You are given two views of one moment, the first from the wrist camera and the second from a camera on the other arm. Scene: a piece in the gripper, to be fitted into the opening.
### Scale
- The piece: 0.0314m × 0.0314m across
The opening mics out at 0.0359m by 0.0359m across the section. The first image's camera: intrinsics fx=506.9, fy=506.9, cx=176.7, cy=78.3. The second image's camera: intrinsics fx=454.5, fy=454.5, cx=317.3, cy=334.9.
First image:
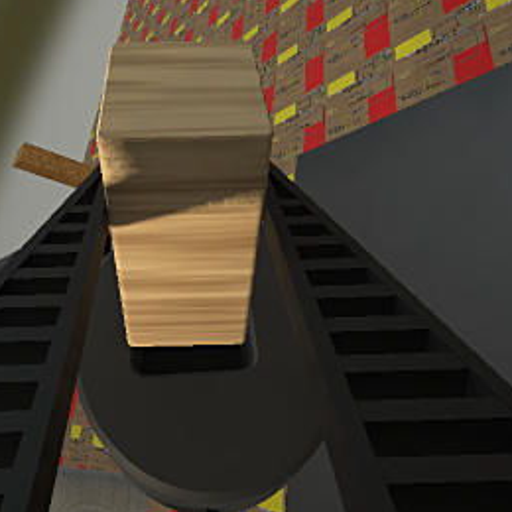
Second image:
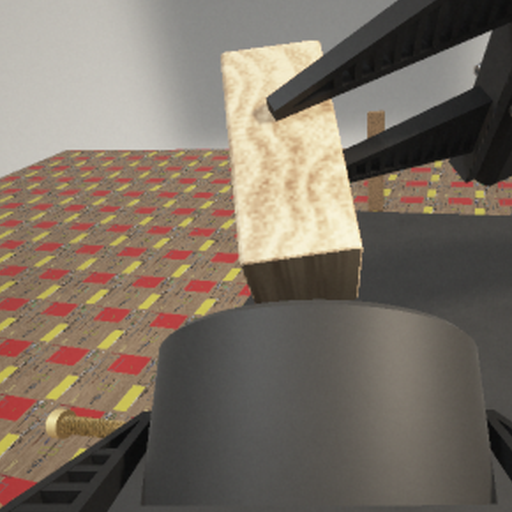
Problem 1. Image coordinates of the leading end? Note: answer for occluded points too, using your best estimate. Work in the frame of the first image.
(185,290)
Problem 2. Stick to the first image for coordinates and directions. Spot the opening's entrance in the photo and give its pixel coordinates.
(190,308)
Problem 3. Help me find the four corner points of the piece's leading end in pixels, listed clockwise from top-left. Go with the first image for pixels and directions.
(135,245), (232,243), (244,342), (129,345)
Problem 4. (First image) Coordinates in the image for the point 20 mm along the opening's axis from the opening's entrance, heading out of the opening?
(190,282)
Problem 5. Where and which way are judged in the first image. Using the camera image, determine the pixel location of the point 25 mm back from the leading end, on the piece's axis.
(184,237)
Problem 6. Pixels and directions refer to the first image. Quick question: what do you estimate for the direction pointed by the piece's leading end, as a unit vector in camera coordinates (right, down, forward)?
[0.02, 0.80, 0.60]
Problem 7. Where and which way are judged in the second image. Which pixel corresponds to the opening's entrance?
(296,354)
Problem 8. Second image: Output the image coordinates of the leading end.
(305,284)
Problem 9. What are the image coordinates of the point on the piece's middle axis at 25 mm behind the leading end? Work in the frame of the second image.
(294,211)
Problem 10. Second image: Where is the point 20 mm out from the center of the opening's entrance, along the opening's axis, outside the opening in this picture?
(297,287)
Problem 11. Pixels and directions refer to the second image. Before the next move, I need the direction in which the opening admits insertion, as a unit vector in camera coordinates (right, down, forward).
[0.00, 0.94, -0.34]
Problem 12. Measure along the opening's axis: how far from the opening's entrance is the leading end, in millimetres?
20.2 mm
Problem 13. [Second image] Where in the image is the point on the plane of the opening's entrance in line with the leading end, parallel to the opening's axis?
(304,352)
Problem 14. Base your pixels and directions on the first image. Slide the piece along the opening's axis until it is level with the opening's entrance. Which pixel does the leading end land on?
(186,316)
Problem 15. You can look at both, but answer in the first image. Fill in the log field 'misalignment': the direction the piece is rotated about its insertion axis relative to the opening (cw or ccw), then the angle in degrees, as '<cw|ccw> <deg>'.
cw 2
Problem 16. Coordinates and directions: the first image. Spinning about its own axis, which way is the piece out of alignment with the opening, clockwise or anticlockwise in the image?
It's out clockwise.
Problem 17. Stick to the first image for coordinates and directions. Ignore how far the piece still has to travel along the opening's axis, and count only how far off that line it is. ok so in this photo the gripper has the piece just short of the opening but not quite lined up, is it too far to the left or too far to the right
too far to the left
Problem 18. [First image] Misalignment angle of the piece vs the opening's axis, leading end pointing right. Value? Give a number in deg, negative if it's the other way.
-1
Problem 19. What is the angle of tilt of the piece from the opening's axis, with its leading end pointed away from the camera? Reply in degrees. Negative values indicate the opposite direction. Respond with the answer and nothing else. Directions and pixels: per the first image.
-8
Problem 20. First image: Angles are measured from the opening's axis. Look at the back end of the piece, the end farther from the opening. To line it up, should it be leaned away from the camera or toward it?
Toward it
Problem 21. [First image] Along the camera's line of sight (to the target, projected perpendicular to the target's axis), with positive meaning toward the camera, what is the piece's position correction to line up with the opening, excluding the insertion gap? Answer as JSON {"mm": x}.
{"mm": -2.3}
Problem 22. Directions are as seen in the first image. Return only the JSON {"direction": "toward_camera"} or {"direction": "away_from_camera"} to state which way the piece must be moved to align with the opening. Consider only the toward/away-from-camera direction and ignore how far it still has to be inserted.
{"direction": "away_from_camera"}
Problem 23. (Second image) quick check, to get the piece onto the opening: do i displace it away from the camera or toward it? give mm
away from the camera, 1.8 mm
